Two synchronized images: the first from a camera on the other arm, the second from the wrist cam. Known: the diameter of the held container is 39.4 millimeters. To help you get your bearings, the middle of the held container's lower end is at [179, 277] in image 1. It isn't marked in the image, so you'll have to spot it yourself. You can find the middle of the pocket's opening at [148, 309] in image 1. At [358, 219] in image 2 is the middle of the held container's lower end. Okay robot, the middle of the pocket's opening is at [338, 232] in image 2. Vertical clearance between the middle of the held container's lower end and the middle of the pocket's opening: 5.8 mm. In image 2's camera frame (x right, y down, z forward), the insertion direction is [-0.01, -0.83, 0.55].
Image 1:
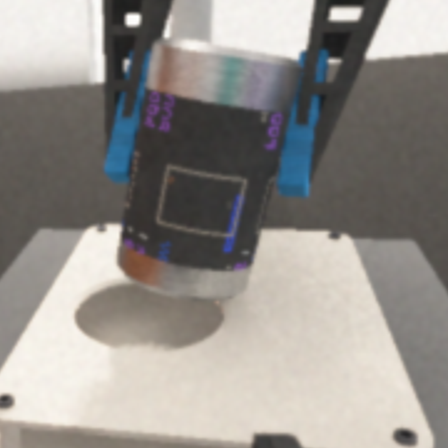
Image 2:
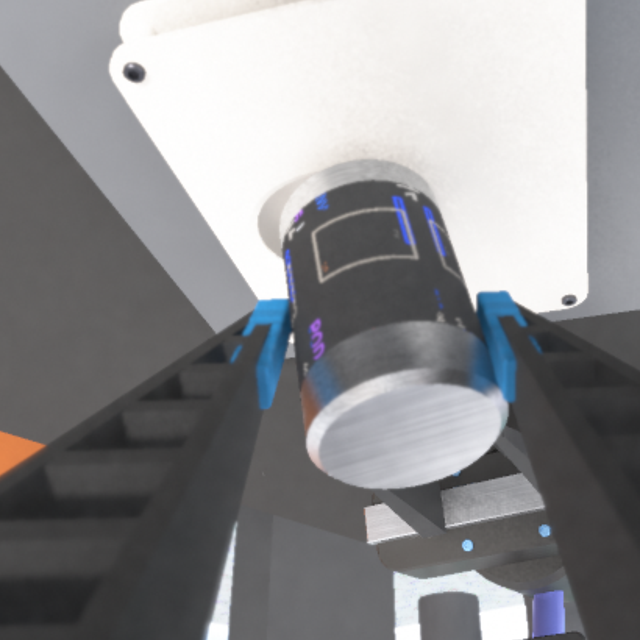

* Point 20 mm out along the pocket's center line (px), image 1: [147, 245]
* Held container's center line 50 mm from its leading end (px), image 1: [216, 105]
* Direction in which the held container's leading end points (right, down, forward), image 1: [-0.16, 0.93, 0.34]
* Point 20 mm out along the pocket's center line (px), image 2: [338, 294]
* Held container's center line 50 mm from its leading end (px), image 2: [396, 379]
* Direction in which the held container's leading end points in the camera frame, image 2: [-0.16, -0.73, 0.67]
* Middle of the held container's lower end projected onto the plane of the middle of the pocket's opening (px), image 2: [358, 201]
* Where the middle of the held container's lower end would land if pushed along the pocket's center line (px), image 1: [179, 294]
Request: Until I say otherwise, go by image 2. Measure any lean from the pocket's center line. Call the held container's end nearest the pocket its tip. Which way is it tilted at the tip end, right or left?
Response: left
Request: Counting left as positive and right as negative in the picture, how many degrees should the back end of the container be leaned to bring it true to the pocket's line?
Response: 8°
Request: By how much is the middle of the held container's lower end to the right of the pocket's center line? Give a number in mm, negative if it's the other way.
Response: 5.1
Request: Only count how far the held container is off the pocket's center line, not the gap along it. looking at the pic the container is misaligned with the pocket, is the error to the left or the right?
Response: to the right
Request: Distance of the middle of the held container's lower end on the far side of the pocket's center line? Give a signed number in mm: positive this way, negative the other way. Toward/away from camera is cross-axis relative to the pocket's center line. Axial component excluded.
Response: -12.2
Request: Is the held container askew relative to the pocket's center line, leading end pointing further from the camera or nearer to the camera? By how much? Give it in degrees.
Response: Further, 9°
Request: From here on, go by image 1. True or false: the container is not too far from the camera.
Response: False
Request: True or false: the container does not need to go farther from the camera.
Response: True
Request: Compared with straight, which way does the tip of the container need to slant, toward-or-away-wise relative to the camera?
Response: Away from the camera
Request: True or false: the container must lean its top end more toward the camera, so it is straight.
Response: True
